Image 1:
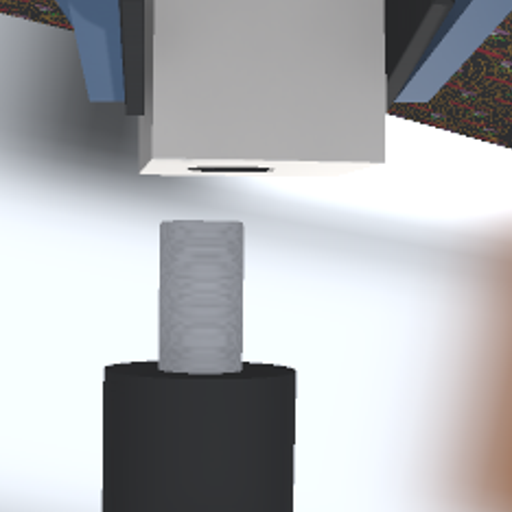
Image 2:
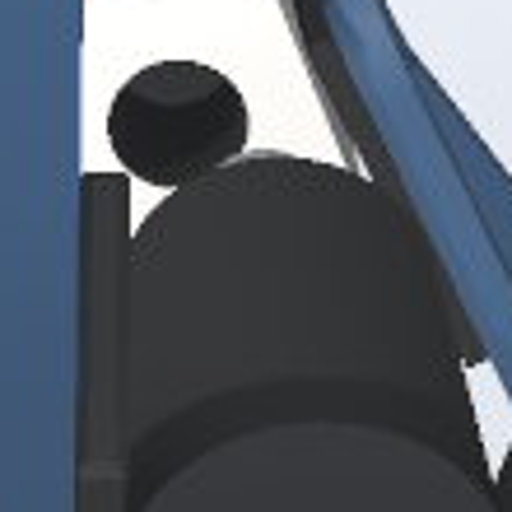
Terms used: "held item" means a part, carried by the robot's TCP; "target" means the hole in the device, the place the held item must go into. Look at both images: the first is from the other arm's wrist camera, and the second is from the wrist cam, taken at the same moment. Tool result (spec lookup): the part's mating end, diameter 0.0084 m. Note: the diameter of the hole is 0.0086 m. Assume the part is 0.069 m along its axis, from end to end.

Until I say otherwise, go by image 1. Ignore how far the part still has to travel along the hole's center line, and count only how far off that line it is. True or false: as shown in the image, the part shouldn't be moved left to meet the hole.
True
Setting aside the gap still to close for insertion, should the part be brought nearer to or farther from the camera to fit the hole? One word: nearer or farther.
farther
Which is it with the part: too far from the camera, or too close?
Too close to the camera, 5.5 mm.
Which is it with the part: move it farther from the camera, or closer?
Move it farther from the camera, 5.5 mm.
